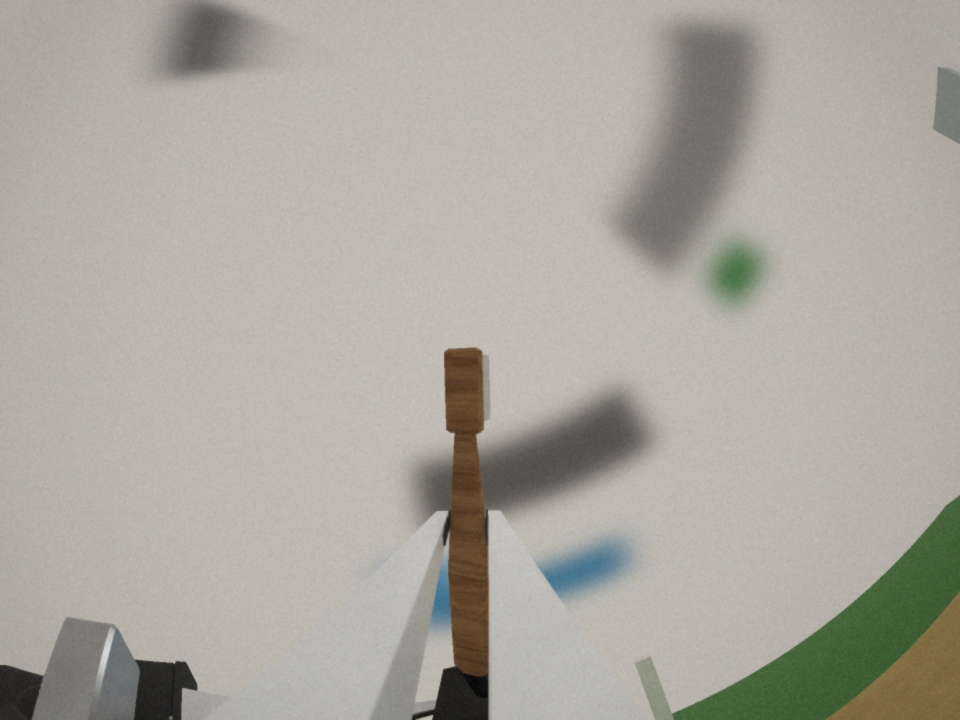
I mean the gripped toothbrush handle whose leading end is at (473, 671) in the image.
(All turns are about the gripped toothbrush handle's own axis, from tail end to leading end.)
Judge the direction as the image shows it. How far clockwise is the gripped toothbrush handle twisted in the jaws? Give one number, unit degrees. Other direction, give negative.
20
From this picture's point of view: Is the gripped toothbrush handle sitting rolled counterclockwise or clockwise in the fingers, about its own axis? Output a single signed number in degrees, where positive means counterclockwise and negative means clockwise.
-20
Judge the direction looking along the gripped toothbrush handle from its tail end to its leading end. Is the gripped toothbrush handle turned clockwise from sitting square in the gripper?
Yes
